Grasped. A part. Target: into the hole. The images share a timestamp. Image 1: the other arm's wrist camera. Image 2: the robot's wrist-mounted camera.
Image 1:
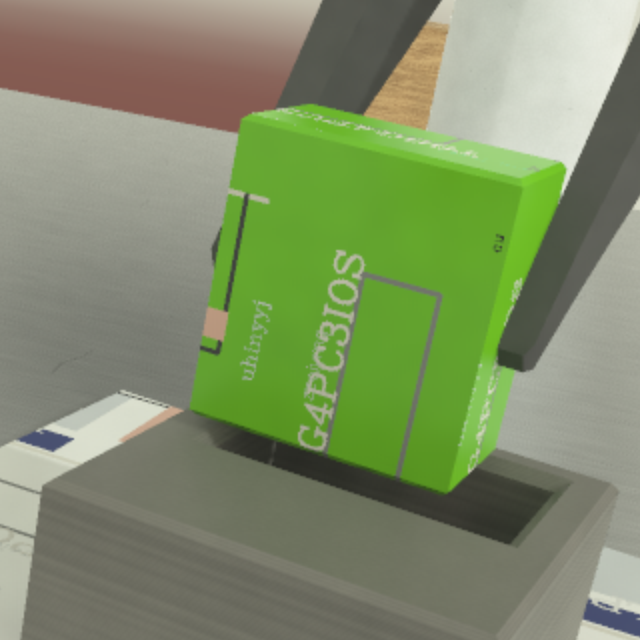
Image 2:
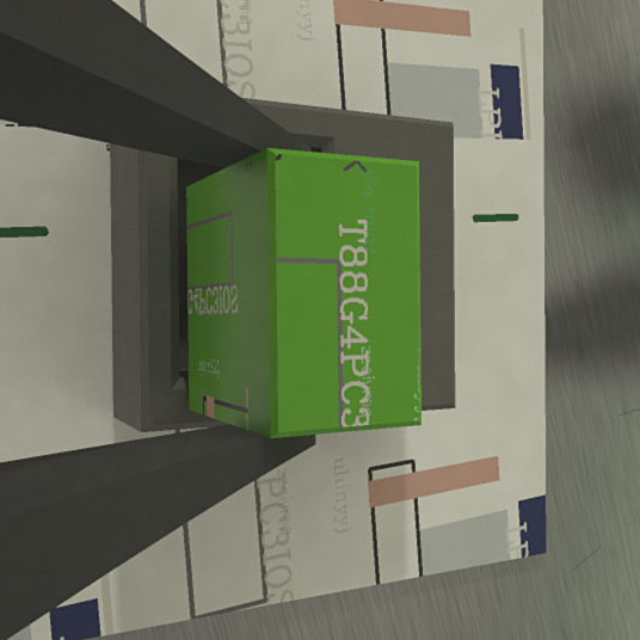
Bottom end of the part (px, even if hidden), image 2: (250, 298)
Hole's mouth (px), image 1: (386, 460)
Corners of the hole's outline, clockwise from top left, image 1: (209, 439), (285, 395), (557, 480), (507, 538)
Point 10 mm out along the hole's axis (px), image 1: (400, 397)
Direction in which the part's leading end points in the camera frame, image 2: [-0.51, 0.00, 0.86]
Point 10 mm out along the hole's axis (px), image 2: (274, 254)
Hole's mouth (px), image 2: (256, 257)
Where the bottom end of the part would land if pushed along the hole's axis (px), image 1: (340, 441)
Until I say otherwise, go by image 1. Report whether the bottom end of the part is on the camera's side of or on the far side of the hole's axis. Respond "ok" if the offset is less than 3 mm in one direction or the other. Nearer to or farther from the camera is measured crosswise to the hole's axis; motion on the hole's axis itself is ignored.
Far side
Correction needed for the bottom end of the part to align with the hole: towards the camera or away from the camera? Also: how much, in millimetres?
Towards, 3.8 mm
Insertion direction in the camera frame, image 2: [-0.51, -0.01, 0.86]
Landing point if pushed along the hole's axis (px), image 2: (248, 298)
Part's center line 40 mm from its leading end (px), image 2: (336, 294)
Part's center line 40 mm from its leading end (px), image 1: (399, 172)
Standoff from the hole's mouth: 1.2 mm
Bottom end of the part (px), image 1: (342, 434)
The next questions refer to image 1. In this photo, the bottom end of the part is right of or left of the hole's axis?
Left
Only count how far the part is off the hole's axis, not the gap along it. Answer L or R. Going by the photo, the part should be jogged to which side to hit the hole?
R
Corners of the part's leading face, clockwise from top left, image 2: (190, 192), (305, 199), (307, 397), (192, 404)
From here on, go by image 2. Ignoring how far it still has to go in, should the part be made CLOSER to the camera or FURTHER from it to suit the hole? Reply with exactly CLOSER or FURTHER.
FURTHER
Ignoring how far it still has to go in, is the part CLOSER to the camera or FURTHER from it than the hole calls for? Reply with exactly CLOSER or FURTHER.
CLOSER
